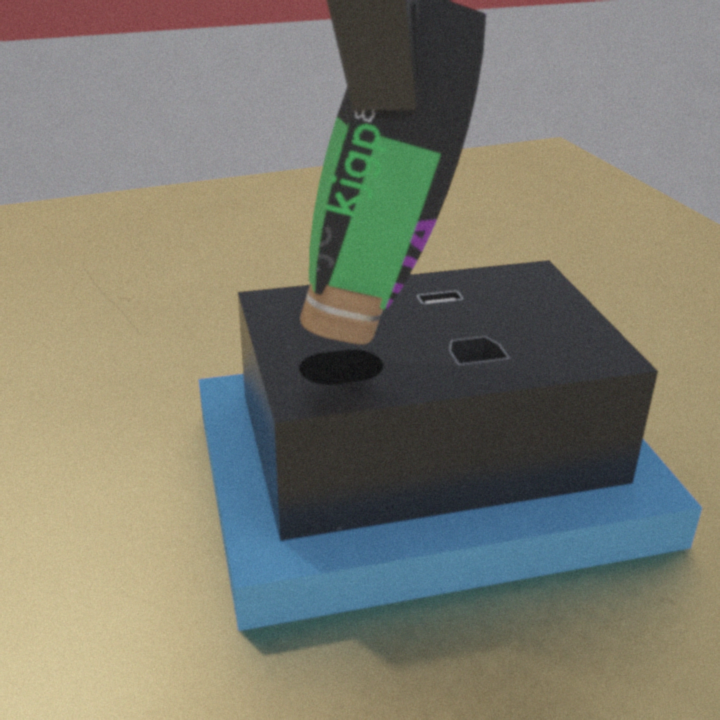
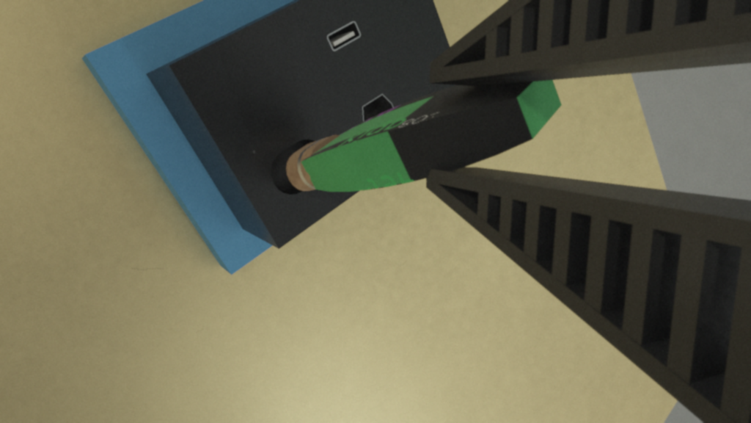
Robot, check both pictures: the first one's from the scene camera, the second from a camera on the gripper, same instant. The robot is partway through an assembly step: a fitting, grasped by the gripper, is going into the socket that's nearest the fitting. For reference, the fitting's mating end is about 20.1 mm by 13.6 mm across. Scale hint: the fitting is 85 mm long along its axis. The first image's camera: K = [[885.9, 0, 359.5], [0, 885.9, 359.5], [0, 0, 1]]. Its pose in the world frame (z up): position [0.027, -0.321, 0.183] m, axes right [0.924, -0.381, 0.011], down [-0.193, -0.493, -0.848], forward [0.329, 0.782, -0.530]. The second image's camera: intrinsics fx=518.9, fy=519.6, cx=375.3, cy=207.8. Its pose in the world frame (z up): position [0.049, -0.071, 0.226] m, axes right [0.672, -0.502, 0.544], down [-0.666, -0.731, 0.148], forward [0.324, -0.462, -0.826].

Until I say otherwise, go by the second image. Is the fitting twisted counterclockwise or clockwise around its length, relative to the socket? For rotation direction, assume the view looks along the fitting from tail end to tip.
clockwise
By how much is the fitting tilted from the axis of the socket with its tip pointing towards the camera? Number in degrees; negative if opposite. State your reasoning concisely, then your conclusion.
Tip at (308, 167)
50 mm back along its center line: (421, 135)
If it were straight, that would be at (391, 182)
The difference has a component of 26.2 px away from the camera
At about 3.01 px/mm, that's 26.2 / 3.01 = 8.7 mm
Its tail end leans asin(8.7 / 50) = 10° that way, so its tip points towards the camera
Answer: 10
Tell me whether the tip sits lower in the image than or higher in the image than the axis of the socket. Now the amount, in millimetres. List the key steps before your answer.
Tip at (308, 167), socket at (299, 166)
Gap along the axis ≈ 10.4 mm
Pushed straight in, it lands at (295, 164)
Its miss has a component of 1.4 px up in the image
Scale that way ≈ 2.8 px/mm
Offset = 1.4 / 2.8 = 0.5 mm
Answer: higher, 0.5 mm
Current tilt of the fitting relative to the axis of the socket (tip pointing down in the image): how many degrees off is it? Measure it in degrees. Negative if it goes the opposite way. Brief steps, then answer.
Tip at (308, 167)
50 mm back along its center line: (421, 135)
If it were straight, that would be at (391, 182)
The difference has a component of 53.8 px up in the image
At about 3.76 px/mm, that's 53.8 / 3.76 = 14.3 mm
Its tail end leans asin(14.3 / 50) = 17° that way, so its tip points down in the image
Answer: 17
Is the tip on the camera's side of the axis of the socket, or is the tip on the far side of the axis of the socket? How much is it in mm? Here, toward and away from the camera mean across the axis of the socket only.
camera's side, 1.9 mm
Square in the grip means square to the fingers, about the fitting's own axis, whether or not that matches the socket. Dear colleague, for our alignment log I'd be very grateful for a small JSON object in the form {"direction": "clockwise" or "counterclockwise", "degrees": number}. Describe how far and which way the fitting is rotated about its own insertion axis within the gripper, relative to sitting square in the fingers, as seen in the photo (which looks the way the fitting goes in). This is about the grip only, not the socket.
{"direction": "counterclockwise", "degrees": 25}
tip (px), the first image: (335, 330)
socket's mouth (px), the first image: (341, 366)
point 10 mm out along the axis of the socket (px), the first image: (341, 334)
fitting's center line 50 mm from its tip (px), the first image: (394, 147)
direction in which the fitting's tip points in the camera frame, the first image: [-0.30, 0.89, 0.35]
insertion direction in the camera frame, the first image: [-0.01, 0.85, 0.53]
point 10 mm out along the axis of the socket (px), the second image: (312, 169)
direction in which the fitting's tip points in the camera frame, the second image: [-0.71, 0.12, 0.69]
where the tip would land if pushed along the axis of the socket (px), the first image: (336, 363)
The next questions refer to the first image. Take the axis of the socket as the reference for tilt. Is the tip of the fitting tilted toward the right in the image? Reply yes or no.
no
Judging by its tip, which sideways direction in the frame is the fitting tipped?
Left
